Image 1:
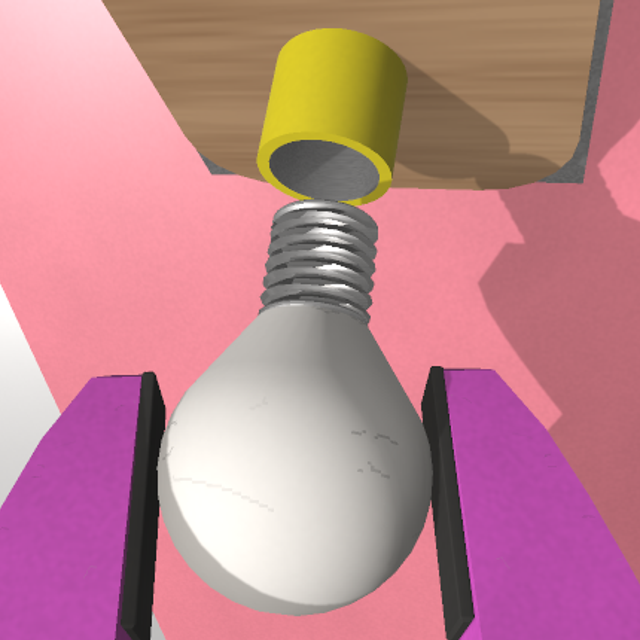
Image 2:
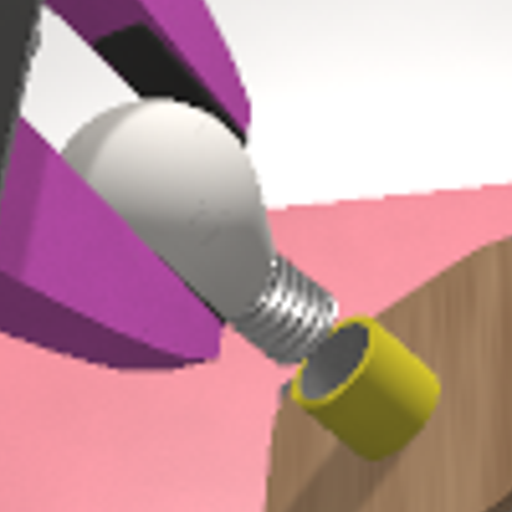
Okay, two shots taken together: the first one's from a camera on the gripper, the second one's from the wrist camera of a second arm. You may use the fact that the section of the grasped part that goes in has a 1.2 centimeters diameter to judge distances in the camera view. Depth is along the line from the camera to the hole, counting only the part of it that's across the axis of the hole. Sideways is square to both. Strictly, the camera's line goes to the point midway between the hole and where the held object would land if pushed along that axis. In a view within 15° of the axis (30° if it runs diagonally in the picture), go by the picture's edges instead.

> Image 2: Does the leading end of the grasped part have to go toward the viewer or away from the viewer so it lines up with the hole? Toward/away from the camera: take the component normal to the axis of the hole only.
away
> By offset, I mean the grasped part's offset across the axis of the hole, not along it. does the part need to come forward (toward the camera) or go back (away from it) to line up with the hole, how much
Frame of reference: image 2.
back, 2 mm
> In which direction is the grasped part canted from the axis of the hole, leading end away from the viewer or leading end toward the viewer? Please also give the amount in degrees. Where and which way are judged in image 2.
2° away
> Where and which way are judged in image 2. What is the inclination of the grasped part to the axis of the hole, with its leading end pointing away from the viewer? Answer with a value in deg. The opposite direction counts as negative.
2
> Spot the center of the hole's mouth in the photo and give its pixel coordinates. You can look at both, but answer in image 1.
[323, 172]
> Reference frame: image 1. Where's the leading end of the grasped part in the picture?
[325, 223]
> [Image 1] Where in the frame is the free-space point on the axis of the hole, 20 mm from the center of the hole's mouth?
[293, 336]
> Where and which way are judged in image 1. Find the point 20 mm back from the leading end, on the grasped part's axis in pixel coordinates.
[304, 400]
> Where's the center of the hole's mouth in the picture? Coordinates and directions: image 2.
[334, 360]
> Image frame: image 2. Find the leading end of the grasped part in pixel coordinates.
[306, 331]
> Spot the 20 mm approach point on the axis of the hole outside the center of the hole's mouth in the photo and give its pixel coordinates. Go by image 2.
[232, 273]
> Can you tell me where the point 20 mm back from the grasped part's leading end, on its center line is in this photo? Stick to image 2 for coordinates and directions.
[198, 246]
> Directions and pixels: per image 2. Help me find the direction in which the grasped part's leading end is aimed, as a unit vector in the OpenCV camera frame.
[0.73, 0.51, 0.45]
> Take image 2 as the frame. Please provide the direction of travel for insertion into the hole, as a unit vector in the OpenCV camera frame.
[0.71, 0.55, 0.43]
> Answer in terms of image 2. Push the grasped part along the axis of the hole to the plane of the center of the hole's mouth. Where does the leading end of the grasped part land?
[343, 363]
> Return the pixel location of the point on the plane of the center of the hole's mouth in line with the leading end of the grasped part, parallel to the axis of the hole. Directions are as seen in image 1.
[336, 163]
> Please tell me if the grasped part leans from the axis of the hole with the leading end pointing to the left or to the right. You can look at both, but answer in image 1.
left
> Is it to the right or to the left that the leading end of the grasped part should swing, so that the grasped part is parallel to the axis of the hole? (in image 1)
right
